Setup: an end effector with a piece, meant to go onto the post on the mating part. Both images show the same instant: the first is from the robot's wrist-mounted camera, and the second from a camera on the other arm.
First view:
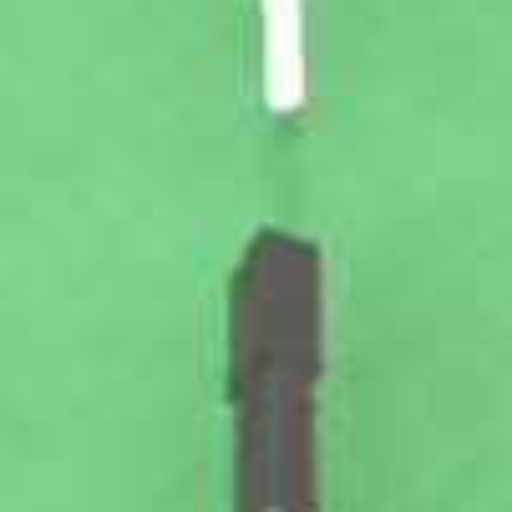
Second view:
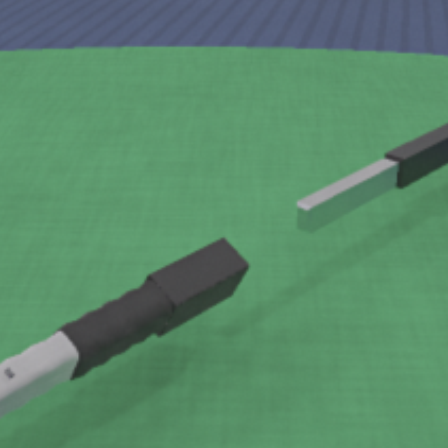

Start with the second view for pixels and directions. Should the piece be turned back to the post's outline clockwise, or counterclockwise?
counterclockwise

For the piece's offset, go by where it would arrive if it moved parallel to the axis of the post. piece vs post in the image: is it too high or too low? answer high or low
low

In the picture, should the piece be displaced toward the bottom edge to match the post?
No

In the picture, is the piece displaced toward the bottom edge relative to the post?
Yes

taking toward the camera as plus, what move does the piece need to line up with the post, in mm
+4.2 mm
